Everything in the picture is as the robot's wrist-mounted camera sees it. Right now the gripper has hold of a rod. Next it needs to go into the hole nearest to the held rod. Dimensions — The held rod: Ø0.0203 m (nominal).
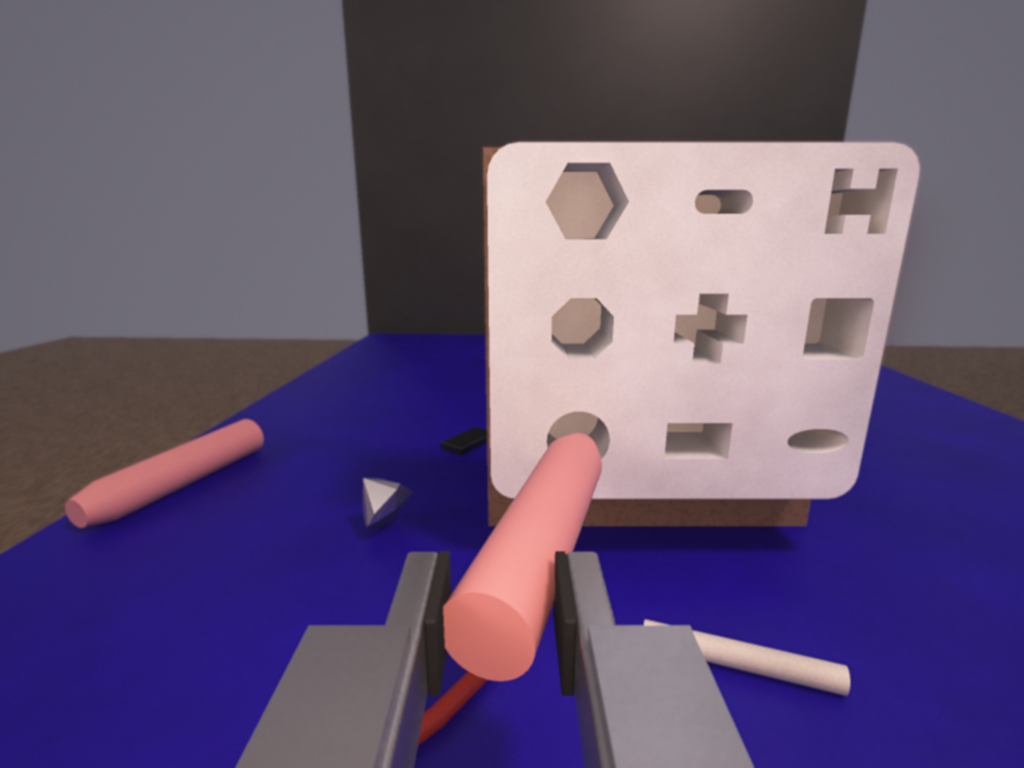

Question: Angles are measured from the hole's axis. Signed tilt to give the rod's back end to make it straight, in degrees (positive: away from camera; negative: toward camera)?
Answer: +6.0°
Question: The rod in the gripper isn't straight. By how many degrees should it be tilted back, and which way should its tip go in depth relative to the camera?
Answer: 6.0°, tip toward the camera
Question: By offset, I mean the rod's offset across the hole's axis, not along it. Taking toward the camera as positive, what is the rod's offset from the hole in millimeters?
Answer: -2 mm
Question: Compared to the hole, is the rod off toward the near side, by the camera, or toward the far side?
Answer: Toward the far side, 2 mm.
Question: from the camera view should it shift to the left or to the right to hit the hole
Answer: to the right
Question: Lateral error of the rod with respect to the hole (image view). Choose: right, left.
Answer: Left
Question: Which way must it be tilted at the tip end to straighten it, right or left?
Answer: left
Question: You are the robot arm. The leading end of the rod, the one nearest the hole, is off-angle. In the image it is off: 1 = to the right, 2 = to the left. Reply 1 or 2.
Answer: 1
